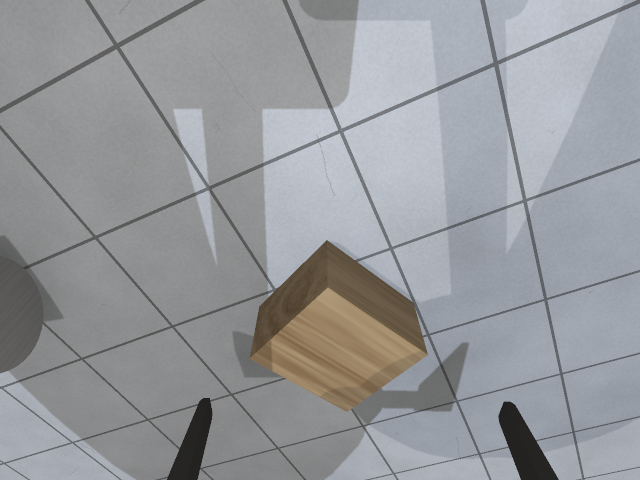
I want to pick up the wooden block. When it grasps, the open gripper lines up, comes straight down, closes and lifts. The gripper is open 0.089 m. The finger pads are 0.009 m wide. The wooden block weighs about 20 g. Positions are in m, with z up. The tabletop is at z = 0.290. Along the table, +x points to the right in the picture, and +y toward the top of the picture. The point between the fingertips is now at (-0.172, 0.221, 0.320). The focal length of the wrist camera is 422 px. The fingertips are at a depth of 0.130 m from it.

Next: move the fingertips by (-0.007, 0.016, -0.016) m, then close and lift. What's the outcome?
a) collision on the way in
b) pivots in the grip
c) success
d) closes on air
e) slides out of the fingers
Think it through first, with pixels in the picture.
Open fingertips: (193, 330) and (471, 333)
Their height above the table: 0.013 m
Way in: clear.
The fingers overlap it by 0.010 m from their tips.
Width at the pads: 0.052 m
Once gripped, the pads press on it head-on.
Weight: about 20 g
Center of mass: (337, 328), 0.000 m horizontally from the middle of where it's gripped
The pads can hold that.
Answer: c

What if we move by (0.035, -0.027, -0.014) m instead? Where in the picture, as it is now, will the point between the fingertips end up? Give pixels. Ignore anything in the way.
(444, 421)

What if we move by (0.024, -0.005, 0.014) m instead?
(441, 461)
